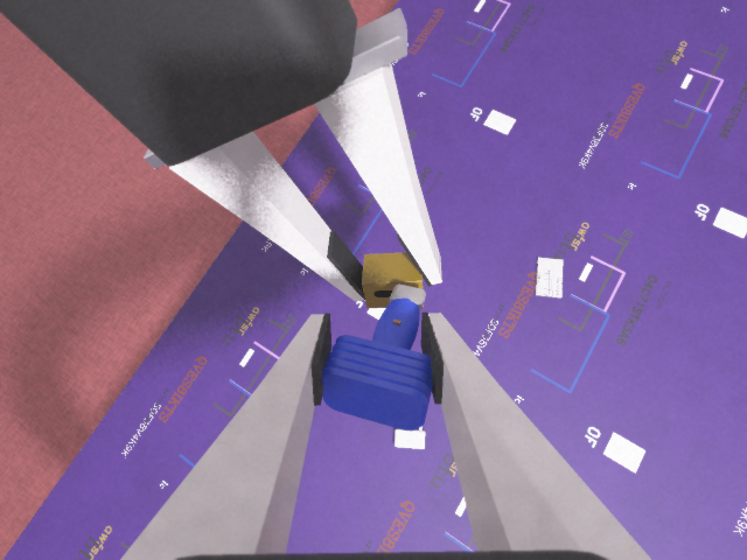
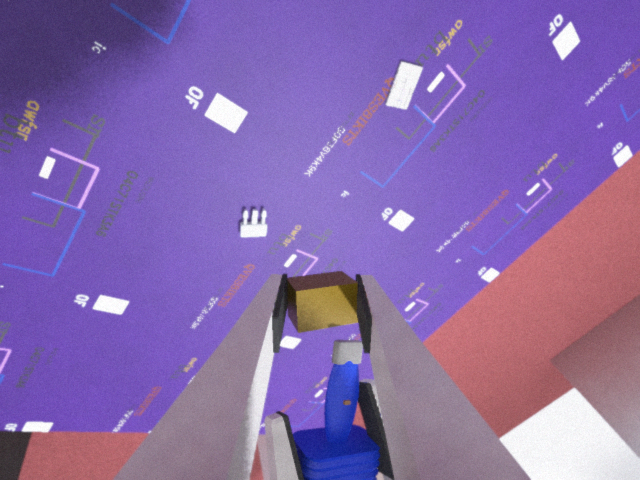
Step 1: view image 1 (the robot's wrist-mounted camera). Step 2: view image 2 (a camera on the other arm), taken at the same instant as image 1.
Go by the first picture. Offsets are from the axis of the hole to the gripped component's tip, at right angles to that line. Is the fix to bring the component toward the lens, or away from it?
Away from the lens, 12 mm.

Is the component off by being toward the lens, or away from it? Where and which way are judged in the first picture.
Toward the lens, 12 mm.

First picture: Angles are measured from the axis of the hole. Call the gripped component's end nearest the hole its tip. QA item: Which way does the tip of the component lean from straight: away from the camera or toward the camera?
The tip leans 10° away from the camera.

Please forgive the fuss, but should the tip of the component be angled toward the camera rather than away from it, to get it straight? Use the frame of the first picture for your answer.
Yes

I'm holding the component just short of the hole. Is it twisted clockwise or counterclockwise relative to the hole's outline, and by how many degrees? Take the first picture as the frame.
Clockwise, 7 degrees.

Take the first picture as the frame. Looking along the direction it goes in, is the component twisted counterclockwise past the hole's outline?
No.

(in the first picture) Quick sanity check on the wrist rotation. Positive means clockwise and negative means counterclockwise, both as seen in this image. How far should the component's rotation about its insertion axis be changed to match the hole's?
-7°

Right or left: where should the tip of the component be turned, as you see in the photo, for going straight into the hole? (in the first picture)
left

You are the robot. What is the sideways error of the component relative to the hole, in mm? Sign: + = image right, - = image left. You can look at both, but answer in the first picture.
+10 mm

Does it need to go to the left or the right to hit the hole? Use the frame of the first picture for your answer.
left

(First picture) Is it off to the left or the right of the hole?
right
